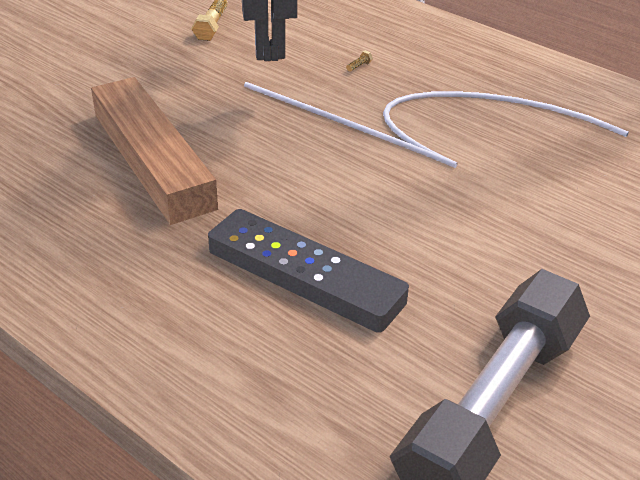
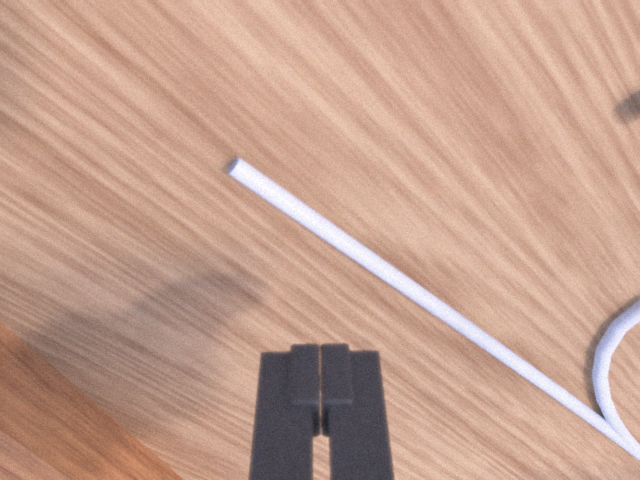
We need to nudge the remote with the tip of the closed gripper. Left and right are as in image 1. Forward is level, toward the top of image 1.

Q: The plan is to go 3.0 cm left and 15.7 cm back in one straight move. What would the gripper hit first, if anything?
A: Nothing
